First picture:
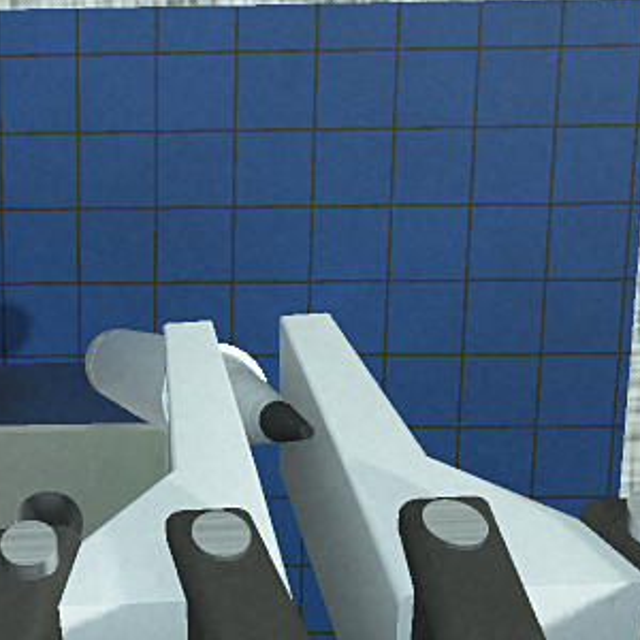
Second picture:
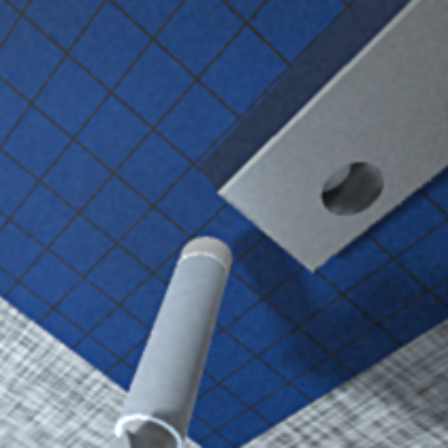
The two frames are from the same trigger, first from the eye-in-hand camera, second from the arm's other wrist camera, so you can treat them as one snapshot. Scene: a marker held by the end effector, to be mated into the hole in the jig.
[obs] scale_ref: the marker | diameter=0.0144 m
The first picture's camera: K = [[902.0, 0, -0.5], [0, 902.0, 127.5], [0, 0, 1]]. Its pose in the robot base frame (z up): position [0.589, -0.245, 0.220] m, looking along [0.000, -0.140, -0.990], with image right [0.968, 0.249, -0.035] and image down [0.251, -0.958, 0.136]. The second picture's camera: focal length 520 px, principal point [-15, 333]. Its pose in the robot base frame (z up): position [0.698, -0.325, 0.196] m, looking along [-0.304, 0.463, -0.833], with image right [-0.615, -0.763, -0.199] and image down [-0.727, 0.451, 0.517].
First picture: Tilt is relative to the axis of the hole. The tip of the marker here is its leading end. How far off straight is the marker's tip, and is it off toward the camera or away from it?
18°, away from the camera
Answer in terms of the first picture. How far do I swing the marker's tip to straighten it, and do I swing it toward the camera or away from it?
18°, toward the camera
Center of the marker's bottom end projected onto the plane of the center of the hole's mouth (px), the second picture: [205, 253]
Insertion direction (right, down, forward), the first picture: [0.04, -0.14, 0.99]
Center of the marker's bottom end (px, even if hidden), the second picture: [206, 255]
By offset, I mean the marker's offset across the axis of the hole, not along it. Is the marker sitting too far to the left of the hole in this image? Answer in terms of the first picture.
No
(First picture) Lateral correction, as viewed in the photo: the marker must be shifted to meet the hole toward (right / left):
Left
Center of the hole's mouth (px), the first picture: [49, 522]
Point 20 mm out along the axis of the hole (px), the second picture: [383, 212]
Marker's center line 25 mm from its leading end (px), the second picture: [190, 305]
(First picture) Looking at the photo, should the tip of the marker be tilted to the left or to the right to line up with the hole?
To the right.
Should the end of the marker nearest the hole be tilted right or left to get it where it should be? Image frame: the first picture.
right
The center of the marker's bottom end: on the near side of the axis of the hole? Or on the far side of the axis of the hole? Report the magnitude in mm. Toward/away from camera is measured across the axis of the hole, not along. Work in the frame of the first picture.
Near side, 35.8 mm
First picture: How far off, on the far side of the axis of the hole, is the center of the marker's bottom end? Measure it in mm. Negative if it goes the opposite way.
-35.8
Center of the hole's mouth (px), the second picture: [352, 189]
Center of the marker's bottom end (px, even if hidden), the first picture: [118, 363]
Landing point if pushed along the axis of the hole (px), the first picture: [117, 359]
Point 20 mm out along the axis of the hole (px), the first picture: [51, 580]
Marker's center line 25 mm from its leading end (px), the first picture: [142, 372]
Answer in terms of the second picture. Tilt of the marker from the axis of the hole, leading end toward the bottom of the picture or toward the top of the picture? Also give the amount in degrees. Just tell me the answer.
Up, 12°
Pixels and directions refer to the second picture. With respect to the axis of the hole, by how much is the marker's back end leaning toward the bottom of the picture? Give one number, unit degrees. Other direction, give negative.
12
